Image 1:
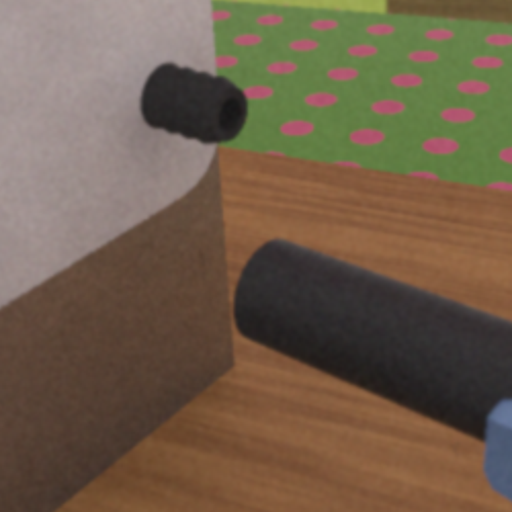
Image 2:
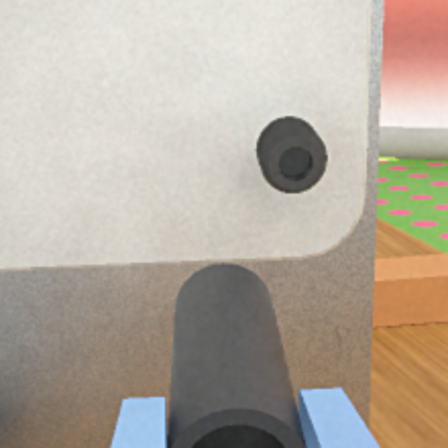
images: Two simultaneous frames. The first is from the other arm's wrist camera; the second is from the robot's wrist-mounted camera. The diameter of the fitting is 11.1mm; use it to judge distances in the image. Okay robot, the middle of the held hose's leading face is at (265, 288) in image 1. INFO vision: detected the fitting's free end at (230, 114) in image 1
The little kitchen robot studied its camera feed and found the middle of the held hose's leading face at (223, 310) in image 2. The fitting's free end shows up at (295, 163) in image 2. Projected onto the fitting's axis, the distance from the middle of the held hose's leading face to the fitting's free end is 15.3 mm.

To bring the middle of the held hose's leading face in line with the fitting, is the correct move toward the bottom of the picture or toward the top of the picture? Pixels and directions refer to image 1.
up

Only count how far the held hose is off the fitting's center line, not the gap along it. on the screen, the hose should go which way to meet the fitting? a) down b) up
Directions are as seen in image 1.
b
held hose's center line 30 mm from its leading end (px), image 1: (449, 361)
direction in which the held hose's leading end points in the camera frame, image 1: [-0.78, -0.18, 0.60]
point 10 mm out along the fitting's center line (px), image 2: (302, 176)
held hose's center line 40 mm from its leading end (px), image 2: (233, 422)
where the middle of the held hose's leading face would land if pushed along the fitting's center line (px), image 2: (221, 280)
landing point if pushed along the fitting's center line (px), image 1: (186, 257)
